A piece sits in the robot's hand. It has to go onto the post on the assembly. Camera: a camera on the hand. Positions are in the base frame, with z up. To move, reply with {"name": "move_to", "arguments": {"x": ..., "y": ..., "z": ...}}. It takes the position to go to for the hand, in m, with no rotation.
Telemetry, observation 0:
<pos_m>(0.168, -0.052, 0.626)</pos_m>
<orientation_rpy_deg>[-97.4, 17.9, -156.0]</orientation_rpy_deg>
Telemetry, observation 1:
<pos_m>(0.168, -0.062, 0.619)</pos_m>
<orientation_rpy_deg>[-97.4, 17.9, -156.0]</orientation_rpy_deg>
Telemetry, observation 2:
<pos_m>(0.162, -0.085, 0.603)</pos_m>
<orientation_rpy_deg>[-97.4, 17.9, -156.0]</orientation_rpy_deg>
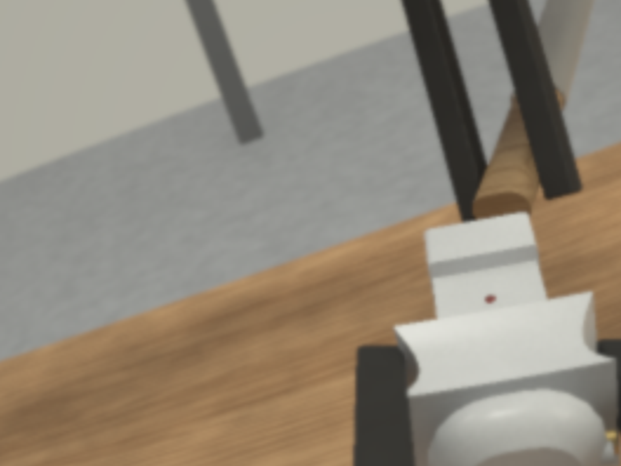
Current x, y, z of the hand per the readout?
(0.162, -0.085, 0.603)
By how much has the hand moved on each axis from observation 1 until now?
(-0.006, -0.023, -0.016)
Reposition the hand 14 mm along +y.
{"name": "move_to", "arguments": {"x": 0.162, "y": -0.071, "z": 0.603}}
